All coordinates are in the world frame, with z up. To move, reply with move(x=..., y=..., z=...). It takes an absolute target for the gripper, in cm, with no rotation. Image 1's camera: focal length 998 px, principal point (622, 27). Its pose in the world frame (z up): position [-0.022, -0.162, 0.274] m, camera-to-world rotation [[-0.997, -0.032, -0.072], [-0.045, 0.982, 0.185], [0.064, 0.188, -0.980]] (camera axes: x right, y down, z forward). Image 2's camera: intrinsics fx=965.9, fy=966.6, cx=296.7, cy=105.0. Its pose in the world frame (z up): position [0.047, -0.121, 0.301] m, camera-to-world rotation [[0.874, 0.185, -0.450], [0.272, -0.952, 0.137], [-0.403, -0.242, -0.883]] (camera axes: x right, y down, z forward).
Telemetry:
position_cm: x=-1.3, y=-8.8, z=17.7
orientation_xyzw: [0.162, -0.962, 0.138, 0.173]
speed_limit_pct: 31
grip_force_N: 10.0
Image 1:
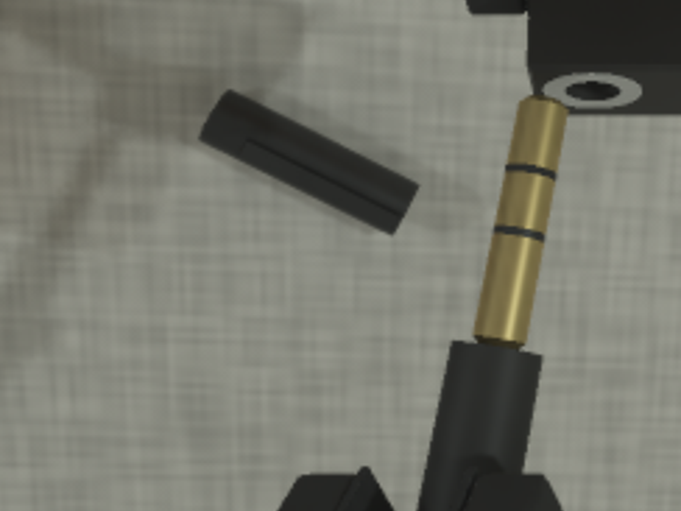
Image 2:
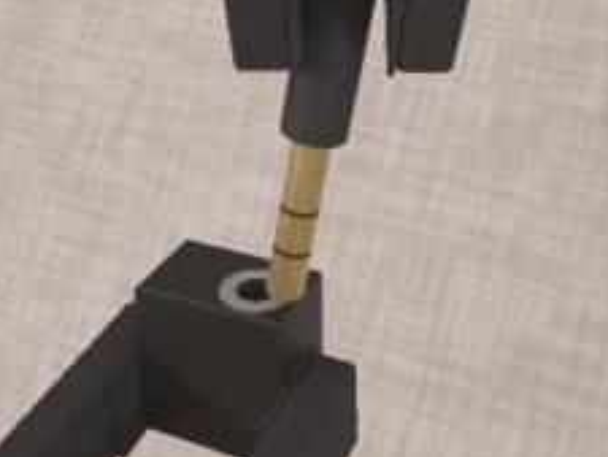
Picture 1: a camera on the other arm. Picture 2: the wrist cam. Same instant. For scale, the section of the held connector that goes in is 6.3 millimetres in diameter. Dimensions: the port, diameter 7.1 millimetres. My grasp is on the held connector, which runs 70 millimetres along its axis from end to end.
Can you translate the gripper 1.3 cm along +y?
move(x=-1.3, y=-7.5, z=17.7)

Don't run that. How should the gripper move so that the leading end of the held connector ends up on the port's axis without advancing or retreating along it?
move(x=-1.9, y=-8.7, z=17.6)
